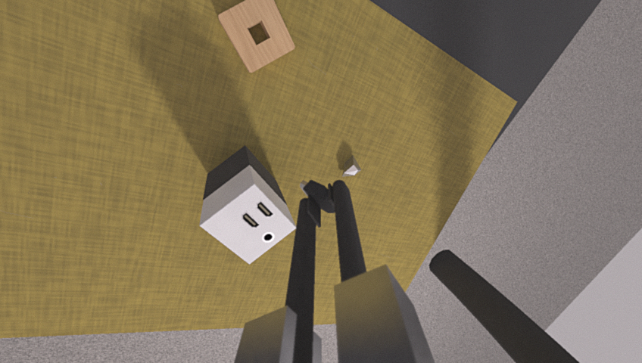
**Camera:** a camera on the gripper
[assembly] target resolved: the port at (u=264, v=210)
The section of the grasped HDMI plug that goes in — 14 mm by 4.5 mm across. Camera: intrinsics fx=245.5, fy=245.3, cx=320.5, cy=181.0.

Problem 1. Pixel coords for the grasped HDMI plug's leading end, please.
[305, 188]
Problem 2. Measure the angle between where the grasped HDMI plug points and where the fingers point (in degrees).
39
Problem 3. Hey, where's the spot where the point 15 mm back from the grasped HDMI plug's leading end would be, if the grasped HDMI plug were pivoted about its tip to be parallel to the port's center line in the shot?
[312, 198]
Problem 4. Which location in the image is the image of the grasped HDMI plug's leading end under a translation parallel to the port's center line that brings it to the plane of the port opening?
[299, 179]
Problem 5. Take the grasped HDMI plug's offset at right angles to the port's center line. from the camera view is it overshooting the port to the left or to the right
to the right
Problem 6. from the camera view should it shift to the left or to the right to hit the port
to the left
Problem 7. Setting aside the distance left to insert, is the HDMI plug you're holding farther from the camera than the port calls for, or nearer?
Nearer
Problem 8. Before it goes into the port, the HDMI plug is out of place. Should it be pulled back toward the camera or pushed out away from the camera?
Pushed out
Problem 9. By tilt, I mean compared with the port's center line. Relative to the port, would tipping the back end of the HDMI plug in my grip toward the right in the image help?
No
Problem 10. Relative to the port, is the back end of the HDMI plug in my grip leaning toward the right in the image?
Yes
